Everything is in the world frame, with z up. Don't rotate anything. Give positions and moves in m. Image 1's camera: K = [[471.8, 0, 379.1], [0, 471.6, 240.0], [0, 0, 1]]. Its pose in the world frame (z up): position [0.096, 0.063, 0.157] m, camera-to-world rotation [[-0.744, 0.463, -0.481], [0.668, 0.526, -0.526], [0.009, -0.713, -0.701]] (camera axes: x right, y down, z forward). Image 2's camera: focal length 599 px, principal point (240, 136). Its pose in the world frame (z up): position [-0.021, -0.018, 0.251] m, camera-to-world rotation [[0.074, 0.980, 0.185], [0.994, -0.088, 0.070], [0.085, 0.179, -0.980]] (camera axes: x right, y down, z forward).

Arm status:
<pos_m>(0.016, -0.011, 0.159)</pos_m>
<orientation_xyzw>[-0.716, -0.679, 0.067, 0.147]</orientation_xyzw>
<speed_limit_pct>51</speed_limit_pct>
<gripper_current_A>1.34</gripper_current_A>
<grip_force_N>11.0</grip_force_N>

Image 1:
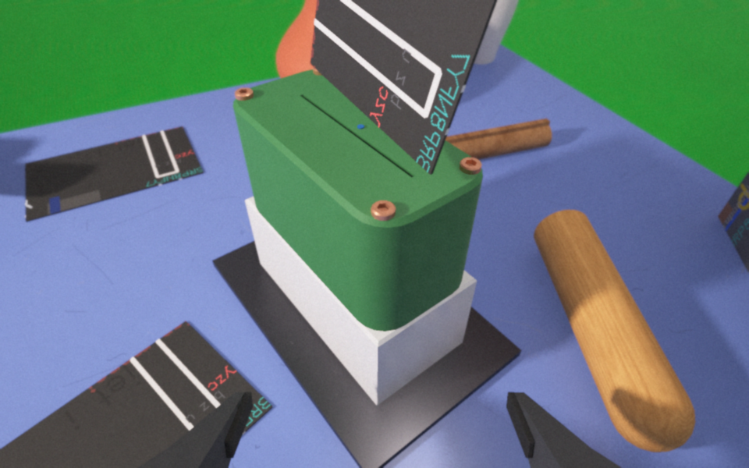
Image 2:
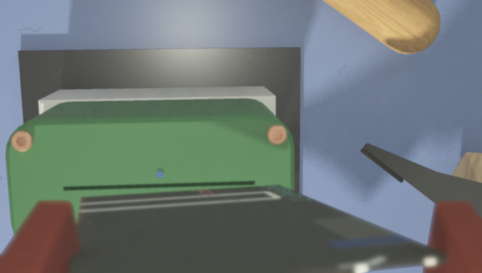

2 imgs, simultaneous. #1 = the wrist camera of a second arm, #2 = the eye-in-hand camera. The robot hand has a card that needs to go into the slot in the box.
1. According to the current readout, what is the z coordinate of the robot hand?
0.159 m
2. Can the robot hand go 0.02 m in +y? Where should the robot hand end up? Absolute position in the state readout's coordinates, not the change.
(0.016, 0.009, 0.159)
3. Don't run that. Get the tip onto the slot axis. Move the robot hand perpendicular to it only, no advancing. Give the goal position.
(0.016, -0.018, 0.159)
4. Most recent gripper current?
1.34 A
